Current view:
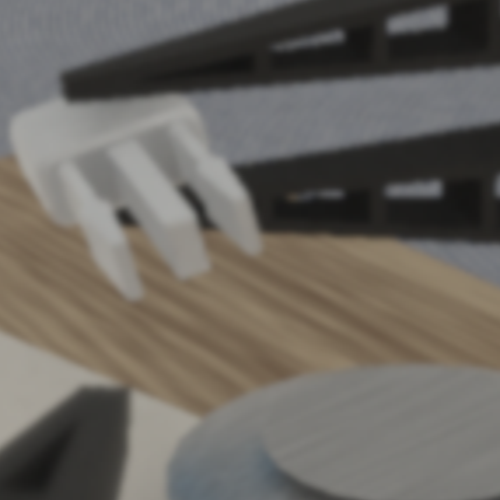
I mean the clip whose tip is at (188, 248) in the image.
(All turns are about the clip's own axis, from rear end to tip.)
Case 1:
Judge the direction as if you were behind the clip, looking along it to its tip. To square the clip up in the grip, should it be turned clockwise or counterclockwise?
Counterclockwise

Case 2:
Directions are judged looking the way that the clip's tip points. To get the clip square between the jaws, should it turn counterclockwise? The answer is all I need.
Yes

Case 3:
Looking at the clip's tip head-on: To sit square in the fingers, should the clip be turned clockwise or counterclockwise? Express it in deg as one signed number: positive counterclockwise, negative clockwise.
-14

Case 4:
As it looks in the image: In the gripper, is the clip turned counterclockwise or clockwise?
Counterclockwise
